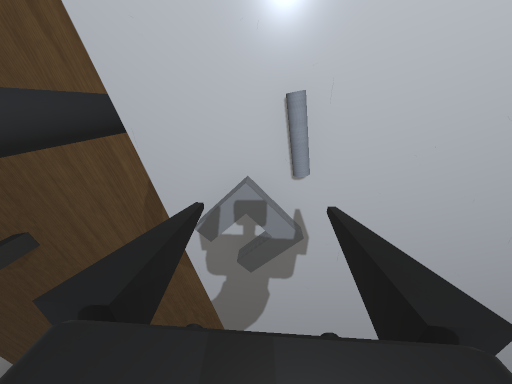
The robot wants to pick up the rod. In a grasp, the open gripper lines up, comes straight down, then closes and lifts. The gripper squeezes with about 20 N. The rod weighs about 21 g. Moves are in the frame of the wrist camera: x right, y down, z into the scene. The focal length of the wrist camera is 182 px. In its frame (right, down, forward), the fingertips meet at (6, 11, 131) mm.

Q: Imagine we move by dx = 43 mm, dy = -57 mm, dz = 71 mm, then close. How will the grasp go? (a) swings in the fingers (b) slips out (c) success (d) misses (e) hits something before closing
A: c

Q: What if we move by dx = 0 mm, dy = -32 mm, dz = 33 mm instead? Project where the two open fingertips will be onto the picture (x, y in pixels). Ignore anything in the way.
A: (214, 167) and (312, 170)

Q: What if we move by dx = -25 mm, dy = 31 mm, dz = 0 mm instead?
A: (169, 247) and (291, 252)
